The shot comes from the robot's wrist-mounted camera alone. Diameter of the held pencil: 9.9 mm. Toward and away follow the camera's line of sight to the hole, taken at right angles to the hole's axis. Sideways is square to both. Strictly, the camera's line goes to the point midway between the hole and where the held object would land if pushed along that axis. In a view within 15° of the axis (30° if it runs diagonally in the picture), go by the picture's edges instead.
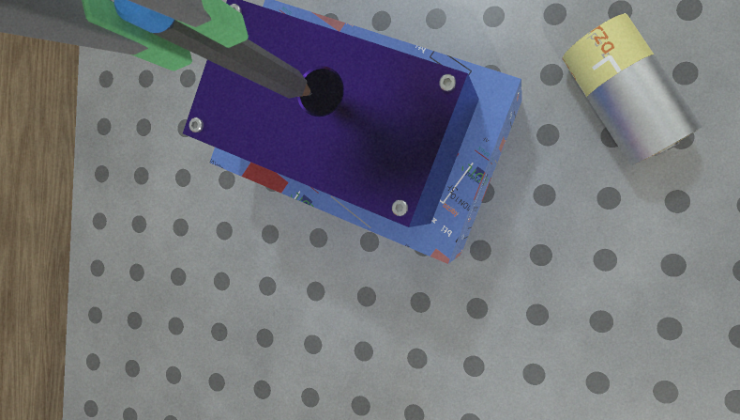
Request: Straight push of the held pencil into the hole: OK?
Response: Yes. It's lined up and straight, so guide it straight in.
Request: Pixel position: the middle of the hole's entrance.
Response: (320, 91)
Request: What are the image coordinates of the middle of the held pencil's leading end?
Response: (310, 93)
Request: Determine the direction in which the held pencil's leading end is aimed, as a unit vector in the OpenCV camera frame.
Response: [0.26, 0.01, 0.97]
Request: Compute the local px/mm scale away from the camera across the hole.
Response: 2.4
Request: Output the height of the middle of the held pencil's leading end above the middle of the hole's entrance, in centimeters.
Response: 0.96 cm
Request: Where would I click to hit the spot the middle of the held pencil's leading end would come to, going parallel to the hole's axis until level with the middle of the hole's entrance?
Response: (320, 99)
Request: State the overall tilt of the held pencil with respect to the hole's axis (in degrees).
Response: 1°
